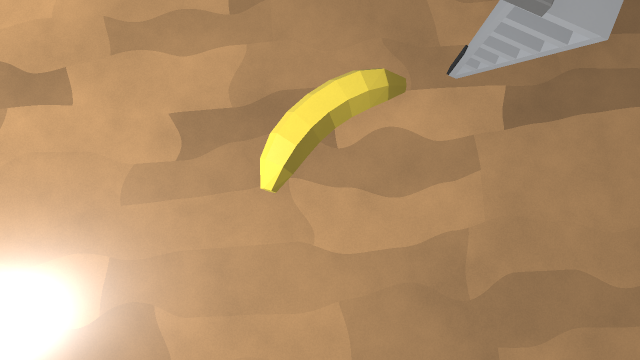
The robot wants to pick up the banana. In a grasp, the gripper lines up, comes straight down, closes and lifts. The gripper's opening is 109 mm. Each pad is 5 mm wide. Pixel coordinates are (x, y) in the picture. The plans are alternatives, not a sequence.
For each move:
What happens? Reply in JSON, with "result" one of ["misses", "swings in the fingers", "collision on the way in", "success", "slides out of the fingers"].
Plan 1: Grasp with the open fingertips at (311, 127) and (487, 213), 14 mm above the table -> {"result": "collision on the way in"}
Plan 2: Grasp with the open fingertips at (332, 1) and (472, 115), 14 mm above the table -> {"result": "misses"}
